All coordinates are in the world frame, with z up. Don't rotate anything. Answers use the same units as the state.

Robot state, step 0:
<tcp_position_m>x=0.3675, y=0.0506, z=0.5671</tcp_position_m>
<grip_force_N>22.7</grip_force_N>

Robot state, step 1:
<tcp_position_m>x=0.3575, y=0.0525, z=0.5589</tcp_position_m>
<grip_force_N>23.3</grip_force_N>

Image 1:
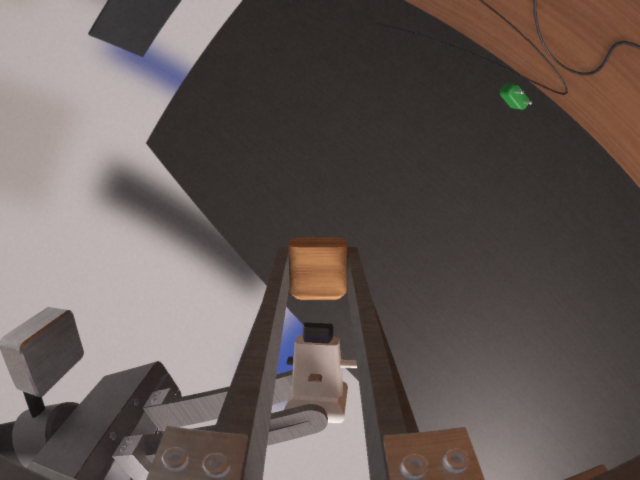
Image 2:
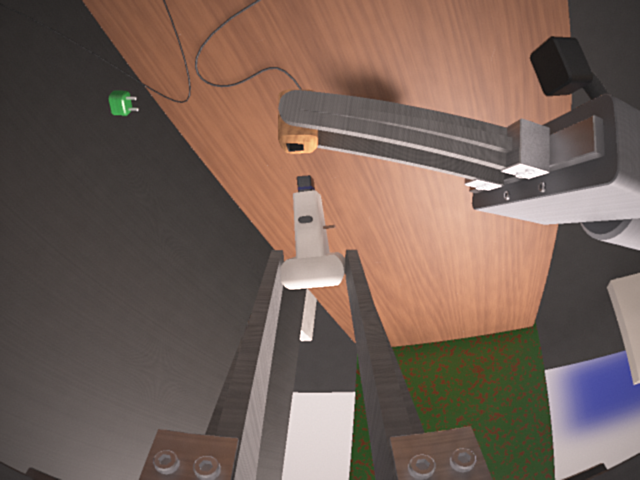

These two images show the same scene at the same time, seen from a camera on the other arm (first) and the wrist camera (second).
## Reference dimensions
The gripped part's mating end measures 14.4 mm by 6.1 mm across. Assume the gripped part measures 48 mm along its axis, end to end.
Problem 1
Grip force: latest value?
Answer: 23.3 N
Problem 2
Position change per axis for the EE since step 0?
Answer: x=-0.0100, y=0.0019, z=-0.0082
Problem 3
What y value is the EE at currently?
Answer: 0.0525 m
